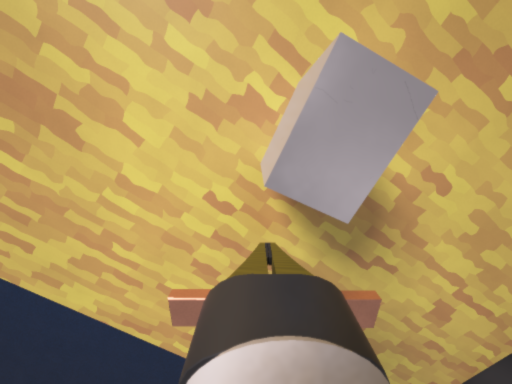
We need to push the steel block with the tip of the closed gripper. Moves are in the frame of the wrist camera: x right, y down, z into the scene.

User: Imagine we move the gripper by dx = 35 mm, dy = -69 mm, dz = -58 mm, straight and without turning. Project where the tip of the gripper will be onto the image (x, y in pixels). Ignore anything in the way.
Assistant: [355, 128]

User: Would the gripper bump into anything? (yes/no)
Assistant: yes
